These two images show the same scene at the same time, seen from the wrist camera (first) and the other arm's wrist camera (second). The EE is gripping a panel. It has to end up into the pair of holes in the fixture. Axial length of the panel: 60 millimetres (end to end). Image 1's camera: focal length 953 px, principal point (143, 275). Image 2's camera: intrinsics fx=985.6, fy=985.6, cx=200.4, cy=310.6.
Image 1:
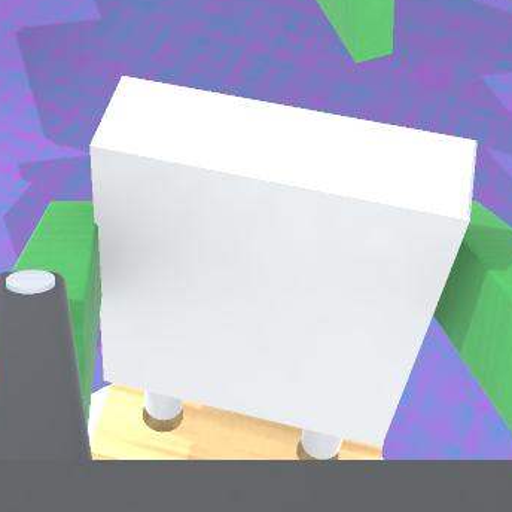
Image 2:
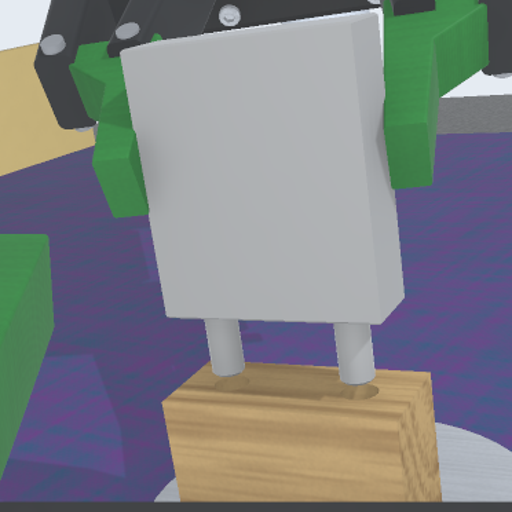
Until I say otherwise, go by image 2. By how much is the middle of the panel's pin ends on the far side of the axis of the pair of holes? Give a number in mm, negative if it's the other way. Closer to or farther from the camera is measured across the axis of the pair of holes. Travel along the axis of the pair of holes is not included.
-0.2
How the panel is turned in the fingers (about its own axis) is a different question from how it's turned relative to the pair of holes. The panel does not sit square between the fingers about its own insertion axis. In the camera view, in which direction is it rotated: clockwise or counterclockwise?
Clockwise
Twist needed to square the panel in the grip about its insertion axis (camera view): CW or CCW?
CCW
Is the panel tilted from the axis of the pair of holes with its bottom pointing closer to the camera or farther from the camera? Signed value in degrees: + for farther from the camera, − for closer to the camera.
0
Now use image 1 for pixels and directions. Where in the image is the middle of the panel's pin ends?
(240, 424)
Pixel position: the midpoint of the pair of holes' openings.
(239, 433)
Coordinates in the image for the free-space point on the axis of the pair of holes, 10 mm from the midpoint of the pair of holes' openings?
(244, 399)
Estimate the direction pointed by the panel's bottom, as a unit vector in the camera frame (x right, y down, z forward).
[0.00, 0.63, 0.77]
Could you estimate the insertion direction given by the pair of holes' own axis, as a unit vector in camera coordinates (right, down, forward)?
[0.00, 0.64, 0.77]
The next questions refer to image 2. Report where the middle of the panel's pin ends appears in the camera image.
(291, 375)
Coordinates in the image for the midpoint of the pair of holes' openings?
(293, 387)
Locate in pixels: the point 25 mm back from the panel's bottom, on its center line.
(273, 241)
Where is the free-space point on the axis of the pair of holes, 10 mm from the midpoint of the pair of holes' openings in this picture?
(286, 335)
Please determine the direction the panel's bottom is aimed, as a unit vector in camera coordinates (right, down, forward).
[0.15, 0.94, 0.32]
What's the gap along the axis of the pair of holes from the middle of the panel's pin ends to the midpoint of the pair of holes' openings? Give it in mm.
2.4 mm
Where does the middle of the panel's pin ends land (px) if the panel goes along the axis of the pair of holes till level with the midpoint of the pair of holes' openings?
(293, 387)
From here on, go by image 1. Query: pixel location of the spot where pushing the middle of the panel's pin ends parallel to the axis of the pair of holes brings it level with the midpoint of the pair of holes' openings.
(239, 432)
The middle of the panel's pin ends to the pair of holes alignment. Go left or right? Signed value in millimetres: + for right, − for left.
0.0
